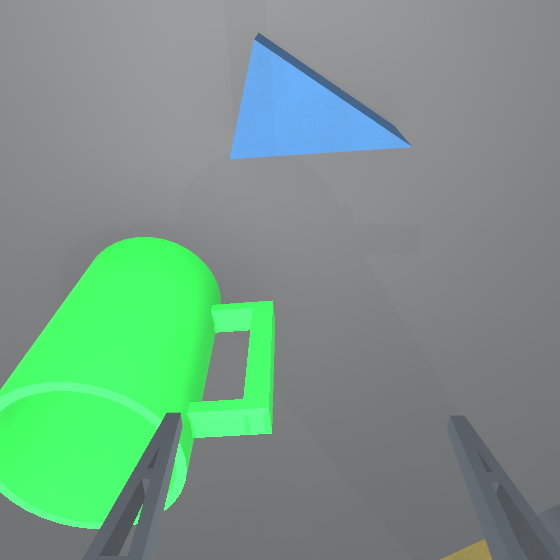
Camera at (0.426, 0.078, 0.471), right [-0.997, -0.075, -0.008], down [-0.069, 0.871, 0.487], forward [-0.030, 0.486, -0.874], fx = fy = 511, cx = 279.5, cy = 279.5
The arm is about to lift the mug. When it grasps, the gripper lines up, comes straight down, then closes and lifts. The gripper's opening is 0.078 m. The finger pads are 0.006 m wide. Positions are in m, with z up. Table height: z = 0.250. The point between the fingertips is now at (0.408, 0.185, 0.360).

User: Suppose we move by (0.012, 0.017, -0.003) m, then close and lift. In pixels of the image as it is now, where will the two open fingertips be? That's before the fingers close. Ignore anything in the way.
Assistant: (145, 449) and (394, 452)

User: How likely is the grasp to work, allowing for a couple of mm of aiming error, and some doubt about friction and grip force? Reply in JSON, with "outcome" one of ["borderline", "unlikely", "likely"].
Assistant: {"outcome": "unlikely"}

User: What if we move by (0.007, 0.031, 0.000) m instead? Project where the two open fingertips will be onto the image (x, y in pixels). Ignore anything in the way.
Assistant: (162, 490) and (405, 493)
